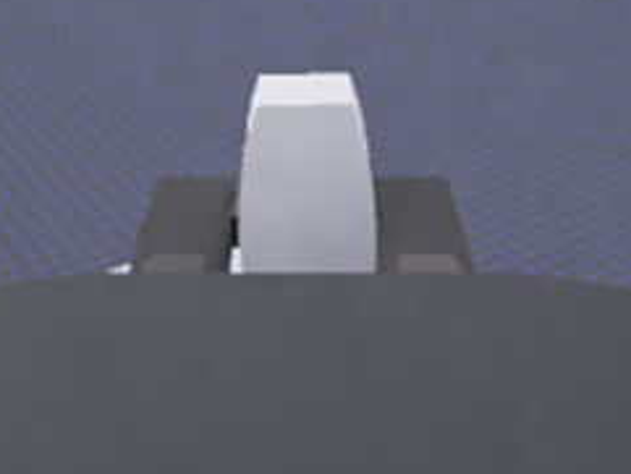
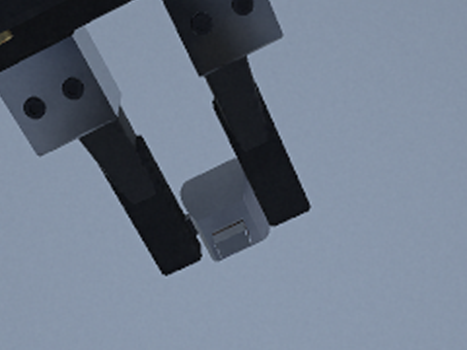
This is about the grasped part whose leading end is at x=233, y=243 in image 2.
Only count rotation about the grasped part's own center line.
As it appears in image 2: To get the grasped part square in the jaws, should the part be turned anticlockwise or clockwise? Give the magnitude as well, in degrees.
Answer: 0.0°
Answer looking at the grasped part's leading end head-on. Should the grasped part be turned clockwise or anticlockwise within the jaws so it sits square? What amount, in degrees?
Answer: 0.0°
